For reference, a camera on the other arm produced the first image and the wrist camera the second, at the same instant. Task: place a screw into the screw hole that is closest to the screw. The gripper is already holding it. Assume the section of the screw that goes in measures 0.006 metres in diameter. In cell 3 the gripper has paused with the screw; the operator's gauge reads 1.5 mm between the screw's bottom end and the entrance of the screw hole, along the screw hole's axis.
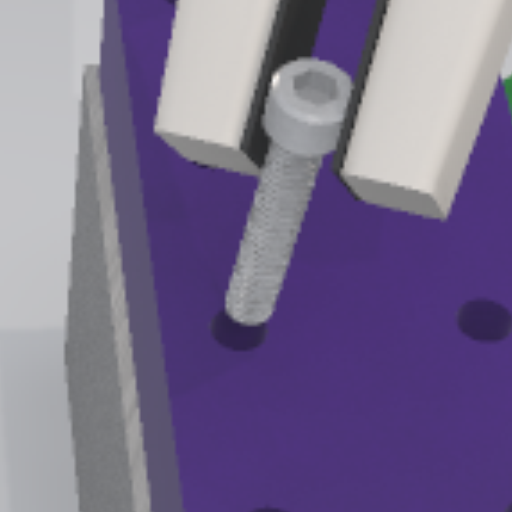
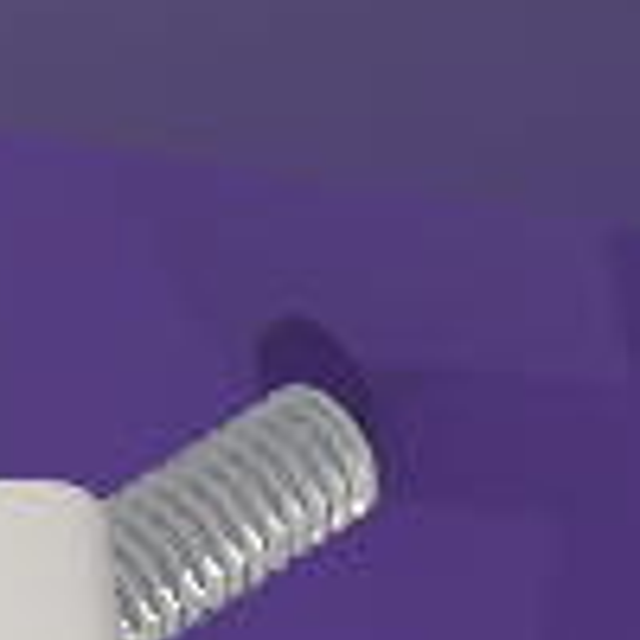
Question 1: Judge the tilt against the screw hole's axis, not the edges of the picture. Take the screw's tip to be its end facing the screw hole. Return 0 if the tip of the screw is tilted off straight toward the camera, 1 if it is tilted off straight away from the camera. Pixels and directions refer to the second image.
0
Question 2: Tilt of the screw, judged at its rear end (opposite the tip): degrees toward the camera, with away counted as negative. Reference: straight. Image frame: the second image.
-5°
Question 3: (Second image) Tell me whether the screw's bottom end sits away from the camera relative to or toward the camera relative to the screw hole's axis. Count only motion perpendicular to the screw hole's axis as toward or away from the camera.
Toward
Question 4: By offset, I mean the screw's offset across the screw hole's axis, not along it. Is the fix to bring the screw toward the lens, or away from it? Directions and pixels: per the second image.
Away from the lens, 1.3 mm.
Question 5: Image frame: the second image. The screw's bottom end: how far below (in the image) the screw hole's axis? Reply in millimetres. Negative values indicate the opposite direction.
2.1
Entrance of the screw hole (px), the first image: (238, 328)
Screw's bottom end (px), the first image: (248, 306)
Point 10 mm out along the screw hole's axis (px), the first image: (248, 272)
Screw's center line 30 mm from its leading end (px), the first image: (300, 136)
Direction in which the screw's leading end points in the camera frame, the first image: [-0.10, 0.53, 0.84]
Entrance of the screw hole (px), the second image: (314, 393)
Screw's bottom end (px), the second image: (329, 447)
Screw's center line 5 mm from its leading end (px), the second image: (232, 509)
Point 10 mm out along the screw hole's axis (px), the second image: (124, 501)
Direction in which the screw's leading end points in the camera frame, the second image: [0.80, -0.50, 0.33]
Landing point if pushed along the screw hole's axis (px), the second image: (357, 431)
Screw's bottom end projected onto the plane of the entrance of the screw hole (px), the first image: (247, 314)
